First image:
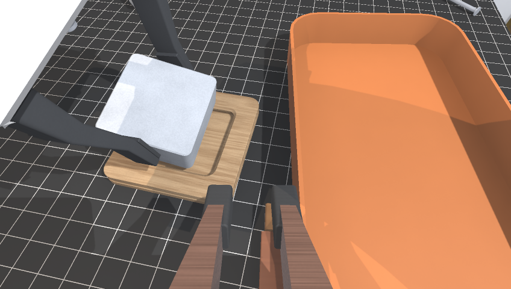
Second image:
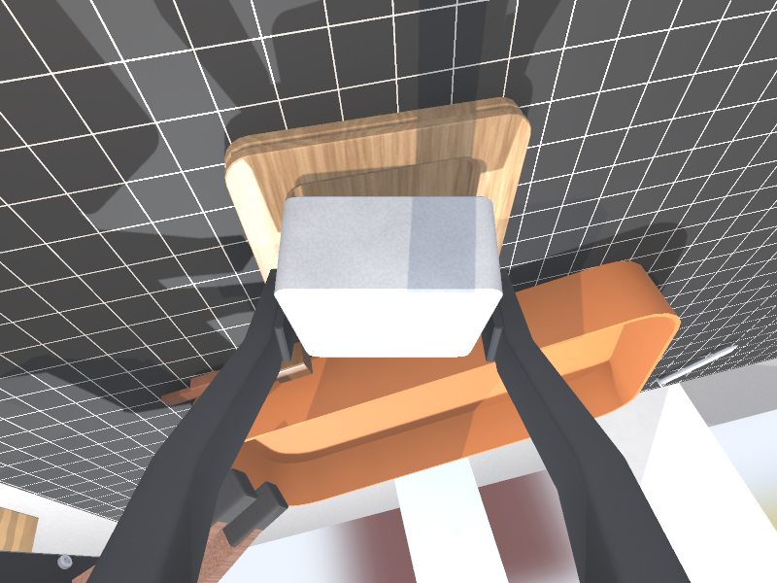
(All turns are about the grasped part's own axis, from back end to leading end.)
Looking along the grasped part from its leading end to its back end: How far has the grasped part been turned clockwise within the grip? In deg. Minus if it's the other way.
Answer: 0.0
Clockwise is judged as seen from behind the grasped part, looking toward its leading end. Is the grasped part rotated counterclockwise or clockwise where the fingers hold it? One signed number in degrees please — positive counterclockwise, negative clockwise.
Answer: 0.0
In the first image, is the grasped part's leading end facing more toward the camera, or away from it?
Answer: away
